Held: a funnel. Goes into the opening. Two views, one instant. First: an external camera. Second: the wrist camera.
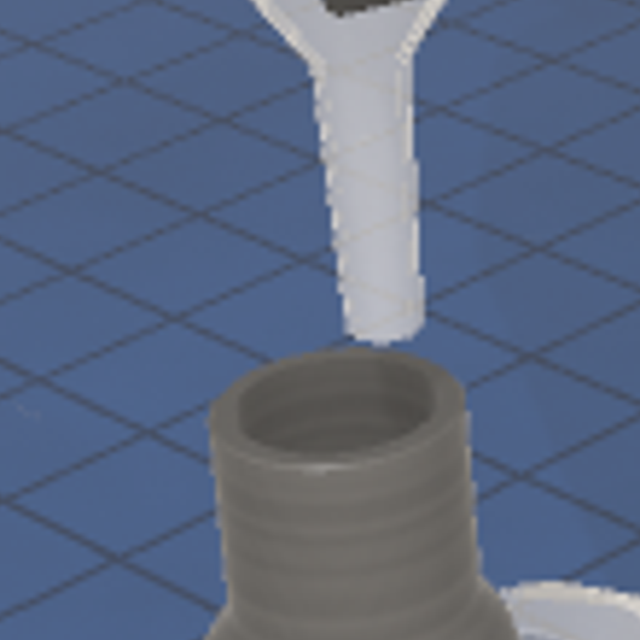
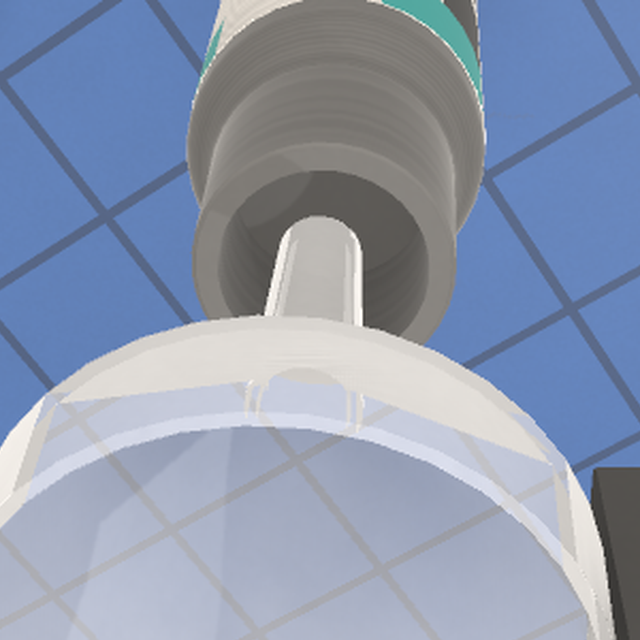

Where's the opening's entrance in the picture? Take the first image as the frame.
(336, 404)
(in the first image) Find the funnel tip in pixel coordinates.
(384, 324)
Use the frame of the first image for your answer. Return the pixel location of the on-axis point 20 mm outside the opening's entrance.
(315, 190)
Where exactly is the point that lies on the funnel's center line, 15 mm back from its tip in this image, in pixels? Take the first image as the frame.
(369, 162)
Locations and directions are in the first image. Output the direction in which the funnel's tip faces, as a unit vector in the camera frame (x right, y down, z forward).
[0.05, 0.91, 0.42]
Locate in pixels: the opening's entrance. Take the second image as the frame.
(323, 270)
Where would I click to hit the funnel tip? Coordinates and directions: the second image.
(320, 254)
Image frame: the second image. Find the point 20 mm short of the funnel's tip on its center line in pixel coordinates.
(306, 379)
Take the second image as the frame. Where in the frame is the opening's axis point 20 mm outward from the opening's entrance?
(310, 389)
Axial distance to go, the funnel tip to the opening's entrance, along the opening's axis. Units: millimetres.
6.9 mm
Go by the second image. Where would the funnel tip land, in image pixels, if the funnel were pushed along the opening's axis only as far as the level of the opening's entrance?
(324, 217)
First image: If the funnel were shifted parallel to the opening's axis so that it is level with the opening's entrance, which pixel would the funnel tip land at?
(391, 397)
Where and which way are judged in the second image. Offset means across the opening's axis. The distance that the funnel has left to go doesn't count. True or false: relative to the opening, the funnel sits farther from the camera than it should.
False
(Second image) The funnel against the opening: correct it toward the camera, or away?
away
